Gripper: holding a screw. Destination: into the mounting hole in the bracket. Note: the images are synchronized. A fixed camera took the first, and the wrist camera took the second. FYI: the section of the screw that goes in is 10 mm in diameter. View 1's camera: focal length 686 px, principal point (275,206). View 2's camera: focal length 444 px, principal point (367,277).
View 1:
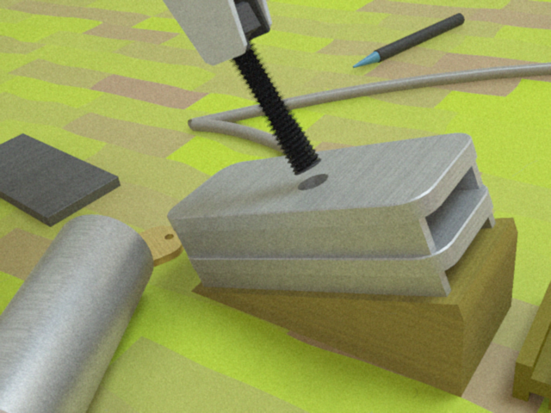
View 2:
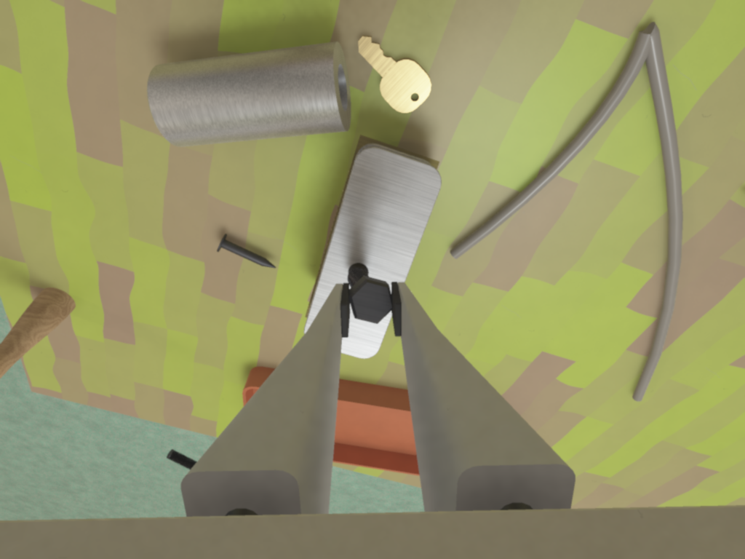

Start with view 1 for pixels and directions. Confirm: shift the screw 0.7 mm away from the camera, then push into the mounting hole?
No. Tilt the screw's rear end 7° right and 11° toward the camera, pivoting on its tip. Then make that move, and slide it straight in.
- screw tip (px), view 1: (308,167)
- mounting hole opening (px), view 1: (312,182)
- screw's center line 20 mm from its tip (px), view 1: (275,111)
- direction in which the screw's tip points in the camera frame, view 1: [0.50, 0.85, 0.16]
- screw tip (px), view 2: (357,277)
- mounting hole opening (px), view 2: (358,272)
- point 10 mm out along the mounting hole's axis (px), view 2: (358,279)
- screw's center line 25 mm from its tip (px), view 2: (363,287)
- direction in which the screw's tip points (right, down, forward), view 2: [-0.13, -0.17, 0.98]
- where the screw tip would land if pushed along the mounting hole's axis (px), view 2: (357,273)
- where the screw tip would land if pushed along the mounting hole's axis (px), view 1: (314,182)

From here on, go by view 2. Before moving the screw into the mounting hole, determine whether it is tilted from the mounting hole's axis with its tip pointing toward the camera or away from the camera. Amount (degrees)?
11° away

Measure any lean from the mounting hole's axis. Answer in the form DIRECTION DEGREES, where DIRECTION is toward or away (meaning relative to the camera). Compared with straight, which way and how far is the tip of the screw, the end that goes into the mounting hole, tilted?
away 11
